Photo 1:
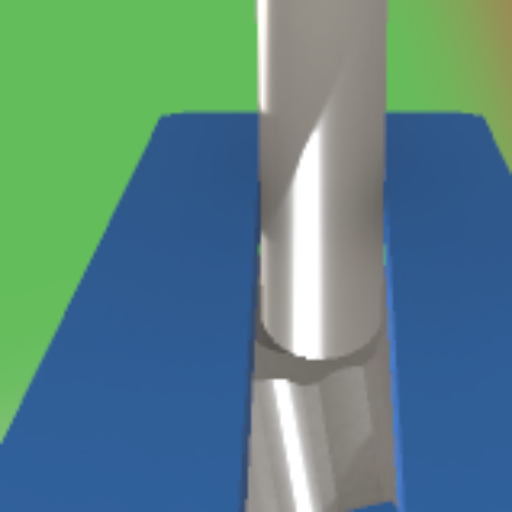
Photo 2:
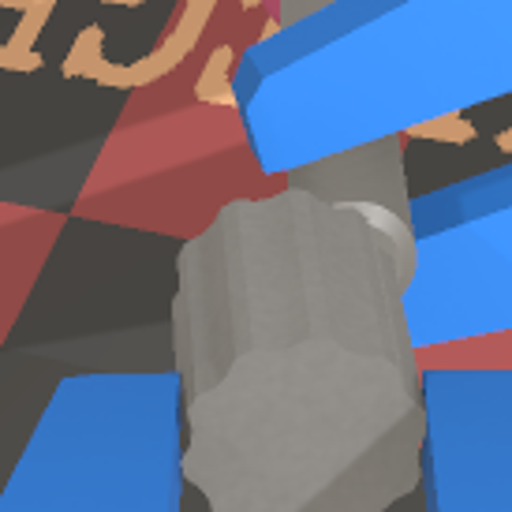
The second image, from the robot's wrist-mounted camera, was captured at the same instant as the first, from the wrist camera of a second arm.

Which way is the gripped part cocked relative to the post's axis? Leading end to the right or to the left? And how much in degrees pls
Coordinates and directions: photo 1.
left, 7 deg

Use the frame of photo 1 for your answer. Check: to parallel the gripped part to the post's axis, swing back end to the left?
yes

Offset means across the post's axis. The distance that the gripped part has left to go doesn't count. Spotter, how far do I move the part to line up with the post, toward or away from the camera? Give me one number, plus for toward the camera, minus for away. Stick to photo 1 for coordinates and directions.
+4 mm

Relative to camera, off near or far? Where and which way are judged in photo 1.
Far

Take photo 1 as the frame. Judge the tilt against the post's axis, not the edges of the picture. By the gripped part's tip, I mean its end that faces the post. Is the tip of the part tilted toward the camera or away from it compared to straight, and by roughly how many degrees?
Away from the camera, 2°

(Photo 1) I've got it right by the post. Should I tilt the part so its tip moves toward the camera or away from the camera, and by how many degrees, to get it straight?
Tip toward the camera, 2°

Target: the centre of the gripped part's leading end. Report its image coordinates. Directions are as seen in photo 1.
(302, 308)

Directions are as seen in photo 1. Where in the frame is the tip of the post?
(322, 323)

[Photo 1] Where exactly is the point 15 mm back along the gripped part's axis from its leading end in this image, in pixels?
(327, 461)

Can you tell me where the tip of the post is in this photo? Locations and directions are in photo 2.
(354, 266)

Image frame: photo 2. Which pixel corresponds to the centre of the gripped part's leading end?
(283, 287)

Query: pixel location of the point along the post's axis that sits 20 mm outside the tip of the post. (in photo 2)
(370, 427)

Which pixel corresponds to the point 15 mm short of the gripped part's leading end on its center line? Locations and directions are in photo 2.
(304, 433)

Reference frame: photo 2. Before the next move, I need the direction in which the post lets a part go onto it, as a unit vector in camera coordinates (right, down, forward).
[-0.01, -0.25, 0.97]

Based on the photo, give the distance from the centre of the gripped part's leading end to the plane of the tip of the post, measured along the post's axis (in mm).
3 mm

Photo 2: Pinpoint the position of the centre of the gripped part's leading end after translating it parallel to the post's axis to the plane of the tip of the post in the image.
(283, 264)

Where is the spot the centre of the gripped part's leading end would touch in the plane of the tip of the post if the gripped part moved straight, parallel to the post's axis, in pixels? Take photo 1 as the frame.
(302, 275)

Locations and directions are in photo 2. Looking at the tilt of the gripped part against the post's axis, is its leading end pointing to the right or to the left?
left

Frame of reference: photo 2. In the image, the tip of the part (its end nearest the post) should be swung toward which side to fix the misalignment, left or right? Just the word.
right

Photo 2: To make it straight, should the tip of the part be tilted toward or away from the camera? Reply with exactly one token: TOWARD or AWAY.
AWAY

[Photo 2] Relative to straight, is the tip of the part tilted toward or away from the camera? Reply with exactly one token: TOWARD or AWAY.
TOWARD
